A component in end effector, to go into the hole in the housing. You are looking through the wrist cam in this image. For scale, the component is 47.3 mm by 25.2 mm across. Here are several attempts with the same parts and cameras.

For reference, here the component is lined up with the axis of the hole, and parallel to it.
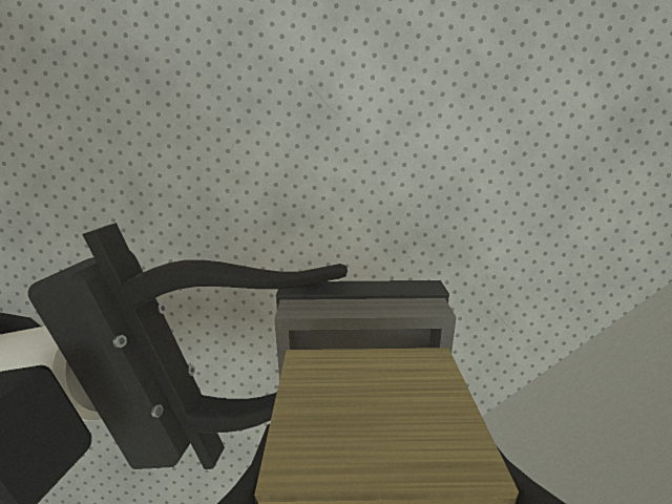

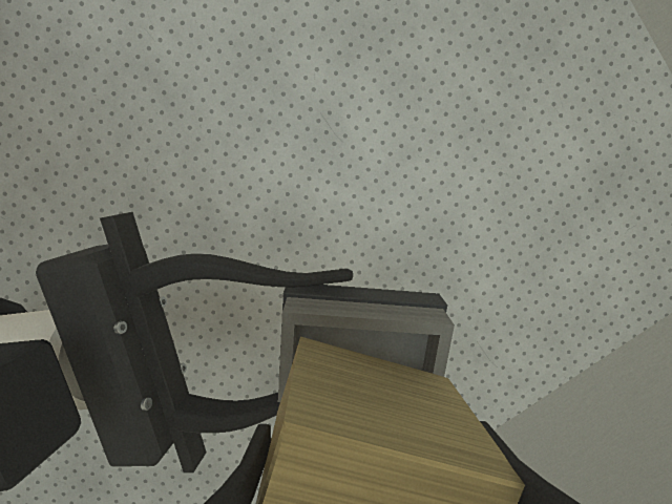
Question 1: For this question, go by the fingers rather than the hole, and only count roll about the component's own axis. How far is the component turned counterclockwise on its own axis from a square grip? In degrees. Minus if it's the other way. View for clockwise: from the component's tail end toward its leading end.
-18
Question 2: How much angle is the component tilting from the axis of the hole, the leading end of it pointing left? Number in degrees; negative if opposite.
2
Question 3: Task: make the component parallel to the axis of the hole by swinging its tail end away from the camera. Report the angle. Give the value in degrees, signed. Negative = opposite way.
9
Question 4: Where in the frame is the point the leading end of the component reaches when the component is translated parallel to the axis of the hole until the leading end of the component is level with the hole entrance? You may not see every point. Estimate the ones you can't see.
[360, 371]

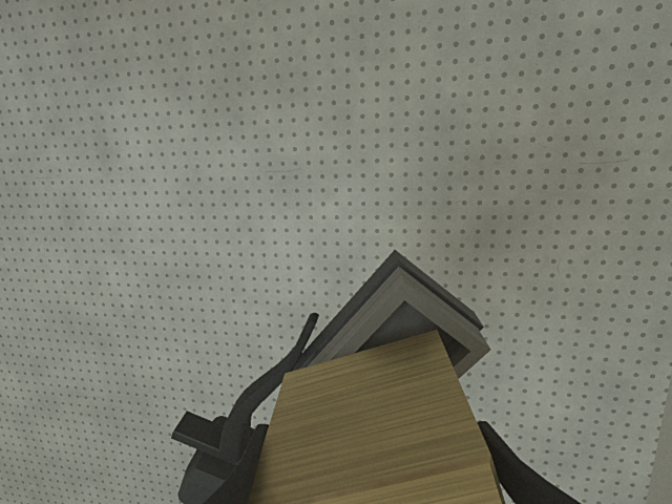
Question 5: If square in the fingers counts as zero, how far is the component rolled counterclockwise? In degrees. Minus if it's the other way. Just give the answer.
19
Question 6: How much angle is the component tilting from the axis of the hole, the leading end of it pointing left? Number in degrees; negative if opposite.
1
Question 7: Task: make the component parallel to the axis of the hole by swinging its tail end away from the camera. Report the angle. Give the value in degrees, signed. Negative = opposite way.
1
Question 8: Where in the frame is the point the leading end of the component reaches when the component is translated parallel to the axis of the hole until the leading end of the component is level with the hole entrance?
[371, 379]

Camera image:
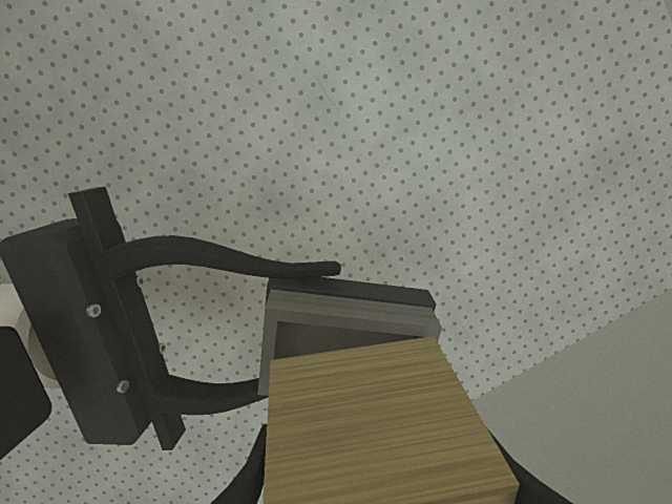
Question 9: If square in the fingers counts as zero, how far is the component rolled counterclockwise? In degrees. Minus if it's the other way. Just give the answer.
3
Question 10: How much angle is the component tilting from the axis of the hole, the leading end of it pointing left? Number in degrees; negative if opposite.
6
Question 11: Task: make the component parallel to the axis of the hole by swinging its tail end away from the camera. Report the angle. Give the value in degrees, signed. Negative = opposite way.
-5
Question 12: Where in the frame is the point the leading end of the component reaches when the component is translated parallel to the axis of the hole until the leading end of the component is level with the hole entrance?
[353, 356]

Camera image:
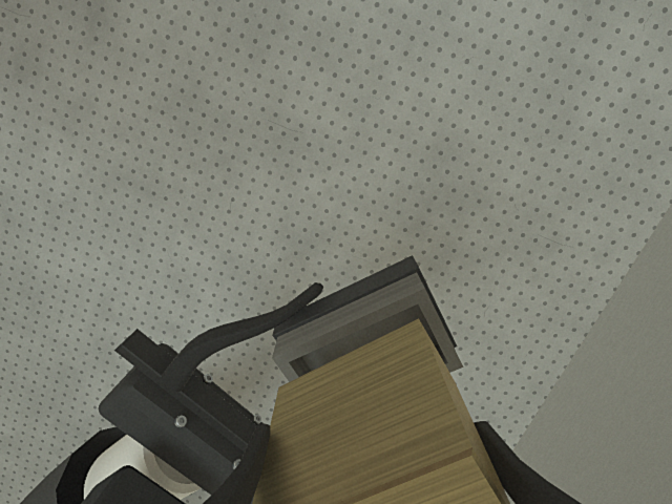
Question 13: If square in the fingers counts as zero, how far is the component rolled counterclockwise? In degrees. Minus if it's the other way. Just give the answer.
30
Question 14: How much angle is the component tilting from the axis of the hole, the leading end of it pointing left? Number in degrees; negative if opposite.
0
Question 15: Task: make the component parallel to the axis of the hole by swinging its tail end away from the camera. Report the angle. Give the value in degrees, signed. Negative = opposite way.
1
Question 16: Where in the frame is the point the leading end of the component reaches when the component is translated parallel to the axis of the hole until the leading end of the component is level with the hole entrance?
[363, 355]

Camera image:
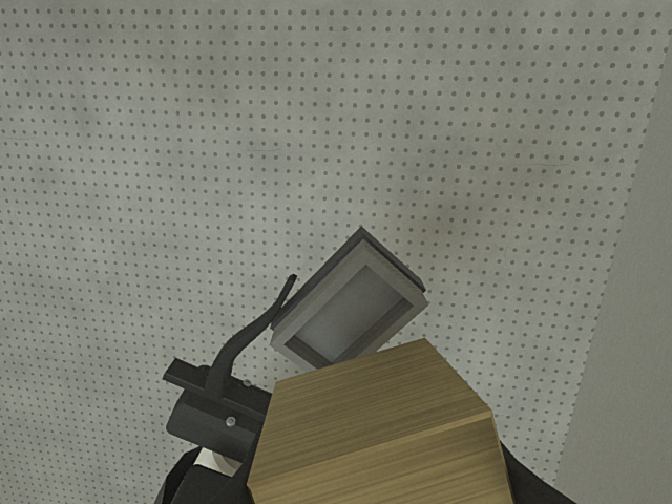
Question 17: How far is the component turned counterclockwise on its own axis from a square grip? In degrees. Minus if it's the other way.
15
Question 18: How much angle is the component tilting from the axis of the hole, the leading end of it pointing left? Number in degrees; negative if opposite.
4
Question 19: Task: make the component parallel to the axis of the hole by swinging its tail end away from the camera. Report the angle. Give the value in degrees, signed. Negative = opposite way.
16
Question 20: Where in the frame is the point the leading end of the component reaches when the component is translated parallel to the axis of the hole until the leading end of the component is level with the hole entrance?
[355, 331]

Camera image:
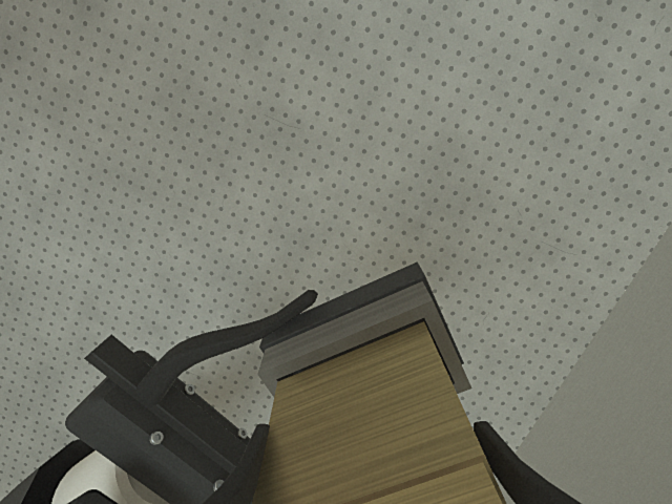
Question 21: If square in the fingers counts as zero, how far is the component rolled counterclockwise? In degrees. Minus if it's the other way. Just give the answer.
25
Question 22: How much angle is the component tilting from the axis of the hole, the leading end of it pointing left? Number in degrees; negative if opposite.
0
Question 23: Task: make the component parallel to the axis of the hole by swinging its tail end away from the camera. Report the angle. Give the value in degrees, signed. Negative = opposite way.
0
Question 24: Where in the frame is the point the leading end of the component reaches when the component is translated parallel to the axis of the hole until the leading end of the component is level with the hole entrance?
[365, 381]

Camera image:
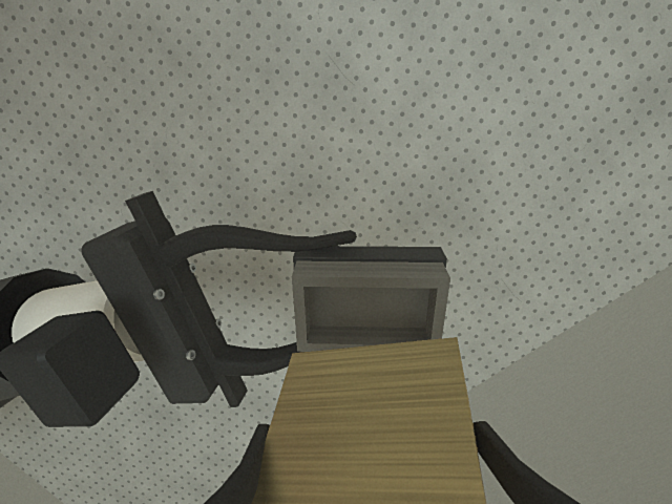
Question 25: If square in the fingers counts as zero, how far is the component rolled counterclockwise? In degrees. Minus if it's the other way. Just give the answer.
17
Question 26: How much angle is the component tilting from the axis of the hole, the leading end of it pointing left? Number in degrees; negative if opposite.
-7
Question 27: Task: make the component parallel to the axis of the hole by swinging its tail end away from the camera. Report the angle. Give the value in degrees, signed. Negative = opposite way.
-9
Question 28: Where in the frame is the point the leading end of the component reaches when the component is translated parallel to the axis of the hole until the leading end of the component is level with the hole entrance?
[375, 313]
